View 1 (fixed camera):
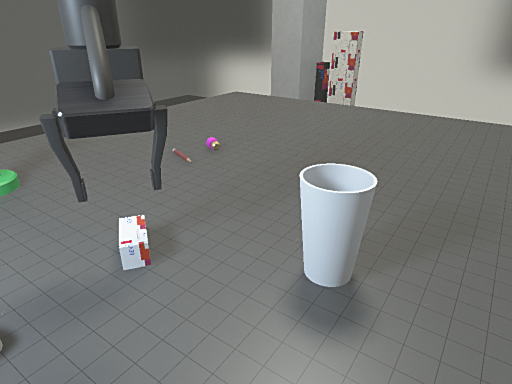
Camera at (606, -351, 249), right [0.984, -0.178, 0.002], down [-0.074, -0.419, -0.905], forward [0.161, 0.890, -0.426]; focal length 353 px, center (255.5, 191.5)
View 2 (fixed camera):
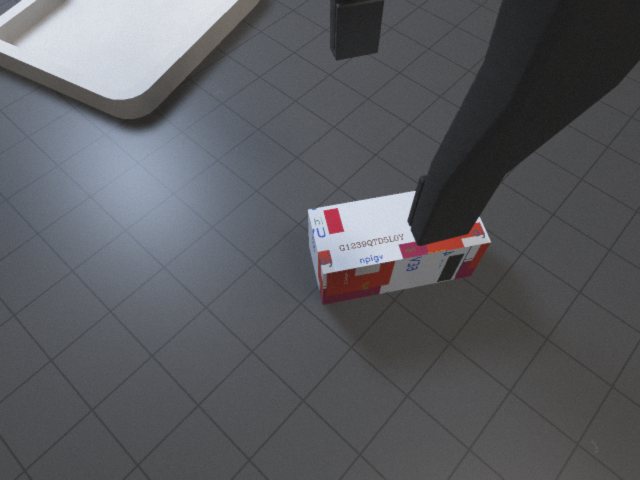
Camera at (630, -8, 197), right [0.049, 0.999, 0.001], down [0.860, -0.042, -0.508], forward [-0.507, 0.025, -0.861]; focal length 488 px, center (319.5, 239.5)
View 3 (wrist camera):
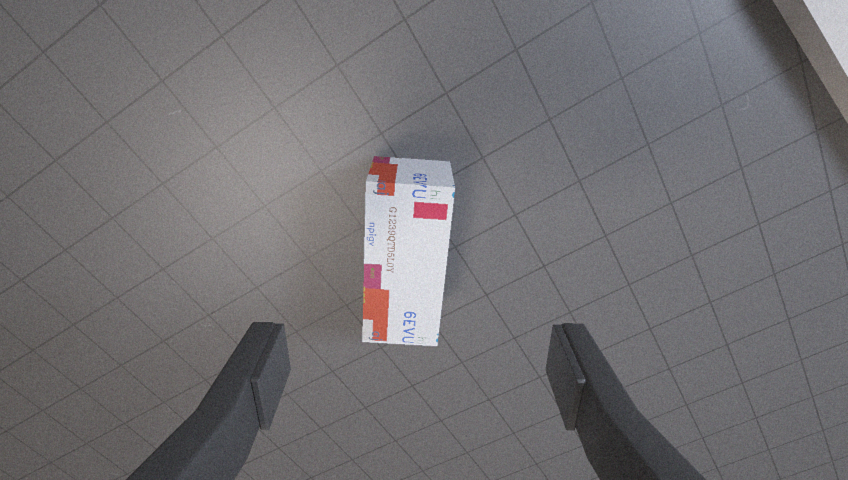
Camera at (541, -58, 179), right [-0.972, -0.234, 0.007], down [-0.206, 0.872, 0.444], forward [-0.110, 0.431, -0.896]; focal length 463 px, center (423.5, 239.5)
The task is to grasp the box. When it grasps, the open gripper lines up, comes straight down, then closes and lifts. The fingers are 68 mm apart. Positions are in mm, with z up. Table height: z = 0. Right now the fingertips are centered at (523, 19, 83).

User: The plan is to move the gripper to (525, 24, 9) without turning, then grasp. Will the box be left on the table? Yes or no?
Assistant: No

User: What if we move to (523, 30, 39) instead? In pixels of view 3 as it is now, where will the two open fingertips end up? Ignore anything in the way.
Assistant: (316, 287) and (507, 288)
